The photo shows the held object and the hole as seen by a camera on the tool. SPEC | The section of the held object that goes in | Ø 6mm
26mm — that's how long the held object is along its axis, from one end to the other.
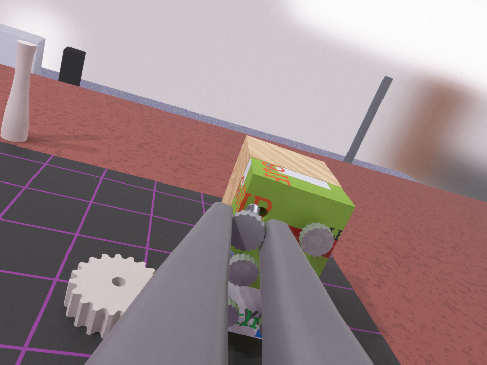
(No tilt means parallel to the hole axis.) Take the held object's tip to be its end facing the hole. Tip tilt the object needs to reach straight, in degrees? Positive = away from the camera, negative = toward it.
-9°

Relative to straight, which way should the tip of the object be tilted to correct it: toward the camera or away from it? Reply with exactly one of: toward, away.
toward

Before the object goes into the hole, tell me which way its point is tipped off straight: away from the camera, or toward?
Away

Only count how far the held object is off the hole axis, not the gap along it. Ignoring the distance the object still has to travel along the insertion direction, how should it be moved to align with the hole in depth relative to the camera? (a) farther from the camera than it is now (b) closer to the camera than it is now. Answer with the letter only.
a

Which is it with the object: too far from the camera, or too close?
Too close to the camera, 4.7 mm.

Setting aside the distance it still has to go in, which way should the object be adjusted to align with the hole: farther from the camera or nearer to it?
Farther

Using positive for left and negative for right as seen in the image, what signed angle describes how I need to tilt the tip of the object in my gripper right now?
9°

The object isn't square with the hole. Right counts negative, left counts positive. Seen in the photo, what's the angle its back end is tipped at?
9°

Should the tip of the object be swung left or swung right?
It should be swung left.

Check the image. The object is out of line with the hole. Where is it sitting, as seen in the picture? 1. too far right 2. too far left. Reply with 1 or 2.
2

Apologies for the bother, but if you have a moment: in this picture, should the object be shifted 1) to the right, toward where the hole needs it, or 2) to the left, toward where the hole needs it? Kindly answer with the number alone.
1
